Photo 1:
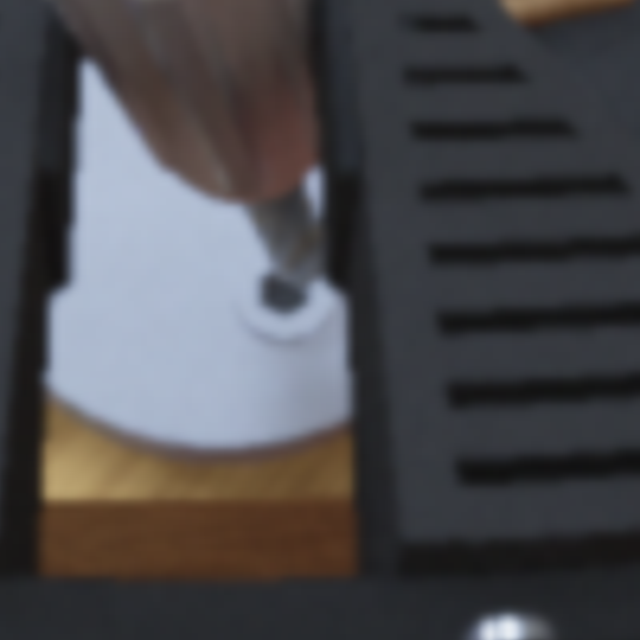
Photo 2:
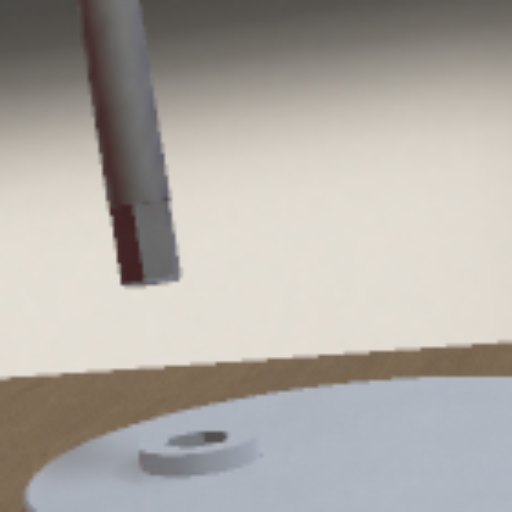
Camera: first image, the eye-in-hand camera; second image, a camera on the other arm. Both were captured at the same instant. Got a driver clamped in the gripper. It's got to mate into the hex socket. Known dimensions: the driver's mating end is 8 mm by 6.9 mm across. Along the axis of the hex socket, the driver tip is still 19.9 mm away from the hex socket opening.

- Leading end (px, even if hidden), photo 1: (302, 263)
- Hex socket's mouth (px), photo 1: (284, 290)
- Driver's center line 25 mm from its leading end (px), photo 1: (287, 227)
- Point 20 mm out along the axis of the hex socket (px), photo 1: (290, 247)
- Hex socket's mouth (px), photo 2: (197, 439)
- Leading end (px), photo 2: (152, 284)
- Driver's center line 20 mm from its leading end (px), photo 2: (127, 127)
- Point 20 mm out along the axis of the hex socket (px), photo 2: (175, 280)
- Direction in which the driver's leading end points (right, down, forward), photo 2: [0.14, 0.97, -0.20]
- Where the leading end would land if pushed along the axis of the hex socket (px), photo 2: (174, 441)
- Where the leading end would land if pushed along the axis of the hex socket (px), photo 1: (295, 305)

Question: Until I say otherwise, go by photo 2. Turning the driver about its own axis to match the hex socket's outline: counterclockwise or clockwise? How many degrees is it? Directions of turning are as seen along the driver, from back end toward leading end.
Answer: 1 degree counterclockwise

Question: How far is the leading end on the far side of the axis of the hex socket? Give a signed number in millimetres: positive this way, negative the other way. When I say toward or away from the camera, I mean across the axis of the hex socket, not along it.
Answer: 0.3

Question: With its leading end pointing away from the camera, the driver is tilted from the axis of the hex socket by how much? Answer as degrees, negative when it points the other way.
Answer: -11

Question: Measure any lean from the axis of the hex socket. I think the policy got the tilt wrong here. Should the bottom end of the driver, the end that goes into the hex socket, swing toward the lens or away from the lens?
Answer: away

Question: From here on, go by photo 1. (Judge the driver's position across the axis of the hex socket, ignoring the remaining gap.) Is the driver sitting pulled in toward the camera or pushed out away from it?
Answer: Pulled in toward the camera, 2.1 mm.
